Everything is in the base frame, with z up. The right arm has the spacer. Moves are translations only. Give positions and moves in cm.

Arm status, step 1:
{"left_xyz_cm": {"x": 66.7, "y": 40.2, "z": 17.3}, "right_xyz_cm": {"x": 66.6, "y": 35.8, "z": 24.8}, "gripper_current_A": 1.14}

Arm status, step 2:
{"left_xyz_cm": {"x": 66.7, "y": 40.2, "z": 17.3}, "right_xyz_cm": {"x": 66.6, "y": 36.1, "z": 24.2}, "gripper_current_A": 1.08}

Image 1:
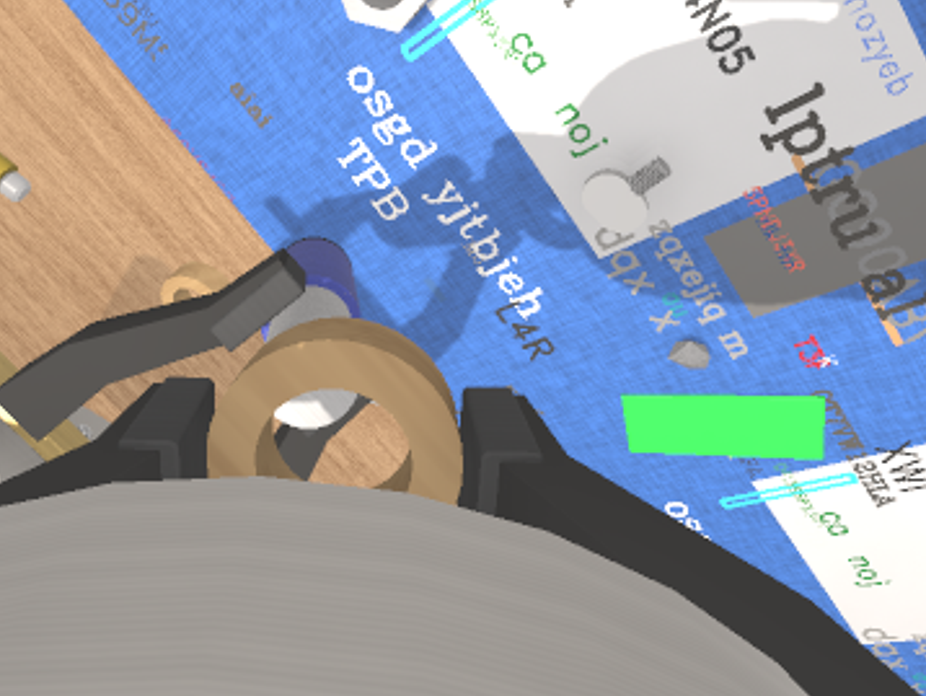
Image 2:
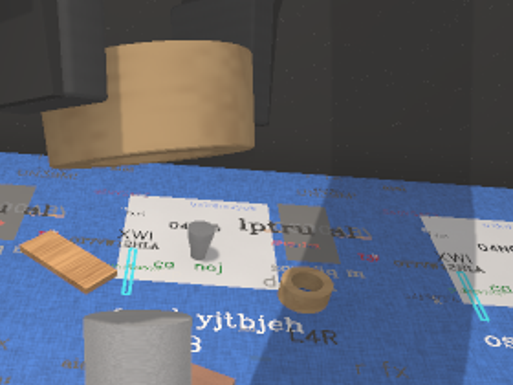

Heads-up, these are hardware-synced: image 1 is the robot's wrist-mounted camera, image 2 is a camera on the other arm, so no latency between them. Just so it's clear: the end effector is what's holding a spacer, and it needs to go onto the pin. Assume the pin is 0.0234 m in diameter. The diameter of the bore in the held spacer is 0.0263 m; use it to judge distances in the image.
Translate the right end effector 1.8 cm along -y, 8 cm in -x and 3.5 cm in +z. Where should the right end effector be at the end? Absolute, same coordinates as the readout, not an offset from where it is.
{"x": 58.6, "y": 34.3, "z": 27.7}
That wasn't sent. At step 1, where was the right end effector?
{"x": 66.6, "y": 35.8, "z": 24.8}
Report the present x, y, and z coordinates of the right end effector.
{"x": 66.6, "y": 36.1, "z": 24.2}
